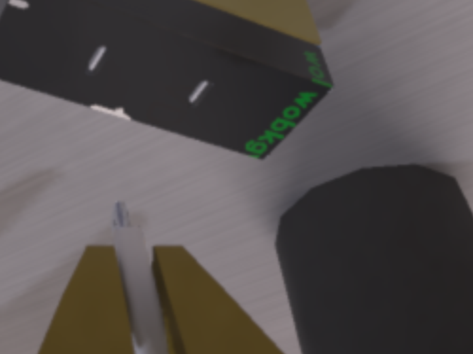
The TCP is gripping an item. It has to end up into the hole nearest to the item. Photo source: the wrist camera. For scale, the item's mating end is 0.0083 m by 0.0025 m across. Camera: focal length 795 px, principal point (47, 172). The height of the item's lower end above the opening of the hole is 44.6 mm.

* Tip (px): (118, 213)
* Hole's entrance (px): (97, 61)
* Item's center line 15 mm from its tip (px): (133, 285)
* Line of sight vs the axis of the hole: 42°
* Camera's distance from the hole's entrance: 17.9 cm
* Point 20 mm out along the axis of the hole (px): (103, 126)
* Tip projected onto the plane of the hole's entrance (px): (103, 52)
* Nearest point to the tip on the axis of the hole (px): (111, 222)
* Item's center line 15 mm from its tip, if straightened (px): (124, 283)
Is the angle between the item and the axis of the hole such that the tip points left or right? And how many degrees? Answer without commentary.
6° left
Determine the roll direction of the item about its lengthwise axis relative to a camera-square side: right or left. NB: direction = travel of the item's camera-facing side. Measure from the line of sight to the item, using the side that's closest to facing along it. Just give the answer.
Right
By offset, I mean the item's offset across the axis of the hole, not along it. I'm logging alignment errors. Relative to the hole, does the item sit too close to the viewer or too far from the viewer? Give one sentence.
It sits too close to the viewer.
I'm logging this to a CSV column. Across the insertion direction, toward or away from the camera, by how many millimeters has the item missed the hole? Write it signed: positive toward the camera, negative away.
2.3
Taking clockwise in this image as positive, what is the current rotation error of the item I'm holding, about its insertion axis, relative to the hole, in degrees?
-23°
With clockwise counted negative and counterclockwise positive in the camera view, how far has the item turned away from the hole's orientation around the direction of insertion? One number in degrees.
+23°
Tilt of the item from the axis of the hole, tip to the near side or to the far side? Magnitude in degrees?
3° to the near side
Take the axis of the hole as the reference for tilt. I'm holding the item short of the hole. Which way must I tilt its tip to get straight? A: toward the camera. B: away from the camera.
B
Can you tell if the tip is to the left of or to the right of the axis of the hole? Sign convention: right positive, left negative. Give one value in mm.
1.4
